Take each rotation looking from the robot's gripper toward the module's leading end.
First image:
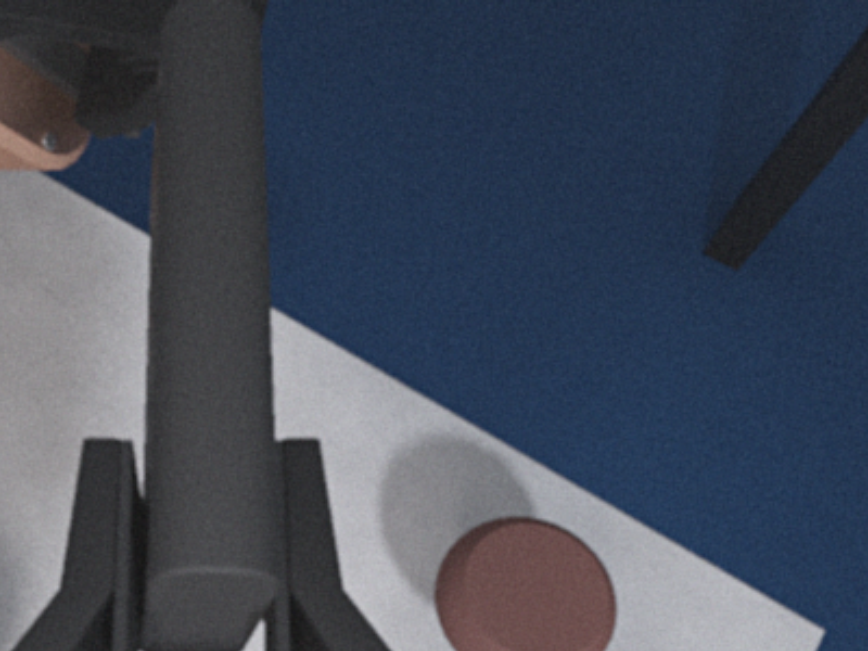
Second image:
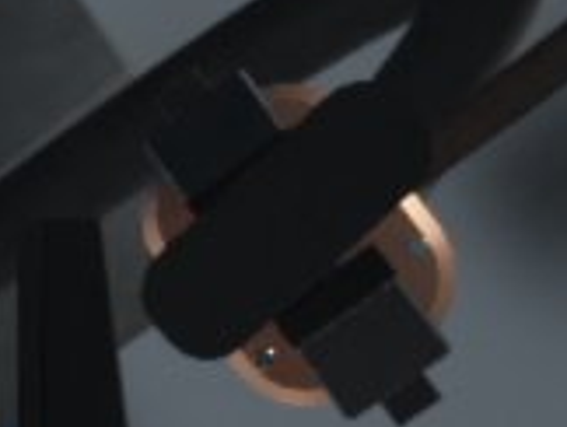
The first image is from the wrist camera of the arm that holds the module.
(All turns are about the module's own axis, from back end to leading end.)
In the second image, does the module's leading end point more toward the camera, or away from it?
Toward
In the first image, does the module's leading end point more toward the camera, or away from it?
Away
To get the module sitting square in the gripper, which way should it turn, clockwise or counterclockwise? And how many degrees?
Counterclockwise, 6°
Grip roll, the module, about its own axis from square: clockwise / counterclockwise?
Clockwise
